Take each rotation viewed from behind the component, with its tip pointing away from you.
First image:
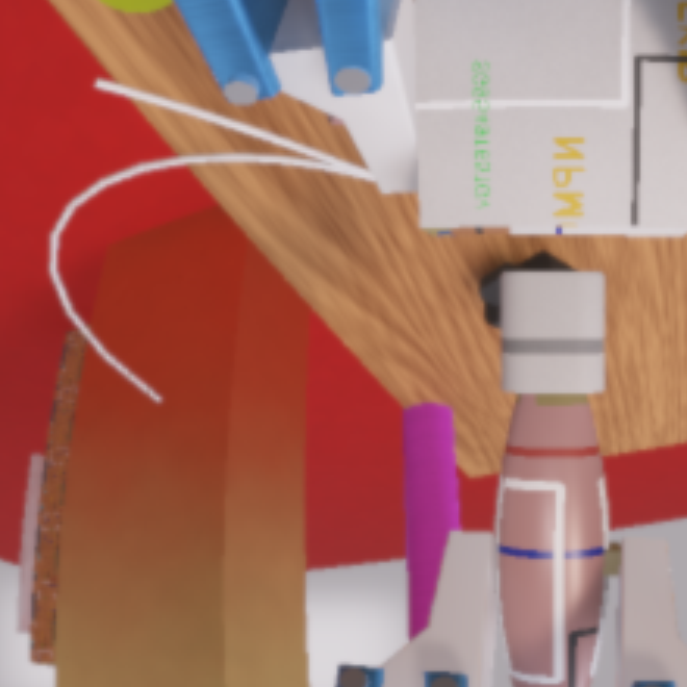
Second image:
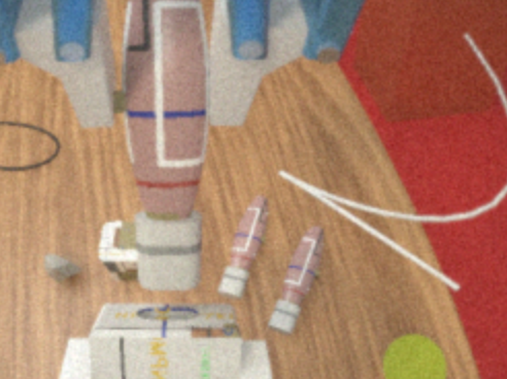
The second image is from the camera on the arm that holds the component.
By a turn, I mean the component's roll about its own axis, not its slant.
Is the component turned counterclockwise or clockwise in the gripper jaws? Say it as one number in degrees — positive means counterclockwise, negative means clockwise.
-2
